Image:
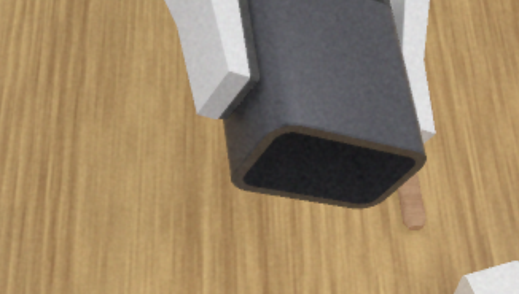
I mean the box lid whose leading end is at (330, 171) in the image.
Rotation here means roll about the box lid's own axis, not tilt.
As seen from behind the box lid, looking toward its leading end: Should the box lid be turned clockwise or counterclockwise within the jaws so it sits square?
counterclockwise
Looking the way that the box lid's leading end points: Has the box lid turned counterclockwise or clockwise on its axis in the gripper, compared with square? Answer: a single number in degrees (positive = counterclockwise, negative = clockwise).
-3
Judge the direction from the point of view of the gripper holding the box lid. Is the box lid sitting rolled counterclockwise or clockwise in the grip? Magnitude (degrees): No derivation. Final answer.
clockwise, 3°
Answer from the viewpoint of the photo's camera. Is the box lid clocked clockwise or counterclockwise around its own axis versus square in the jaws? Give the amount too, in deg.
counterclockwise, 3°
